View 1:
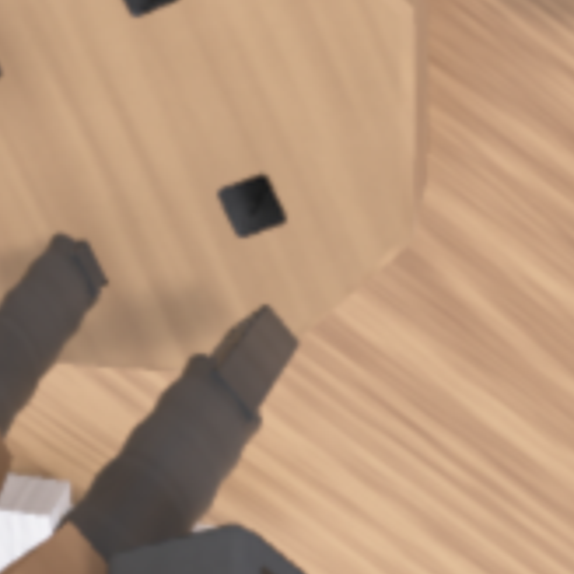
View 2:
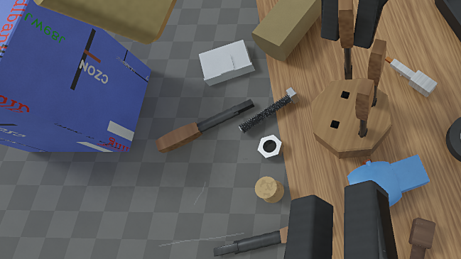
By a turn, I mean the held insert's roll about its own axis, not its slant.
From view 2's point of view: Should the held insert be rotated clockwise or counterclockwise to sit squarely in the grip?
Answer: clockwise
